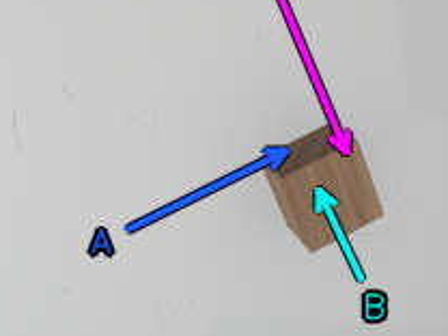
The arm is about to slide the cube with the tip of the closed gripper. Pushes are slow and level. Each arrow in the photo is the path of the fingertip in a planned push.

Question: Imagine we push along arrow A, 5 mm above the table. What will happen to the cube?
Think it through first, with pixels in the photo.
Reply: The push goes from (128, 229) to (285, 151).
In the photo, it goes mostly right.
The center of mass is at (320, 186). Projected to the push's height, it's at (311, 179).
The push's line passes above the center of mass.
Pushing right, above the center of mass, turns it clockwise.
Answer: It slides, and turns clockwise by about 40° (seen from above).
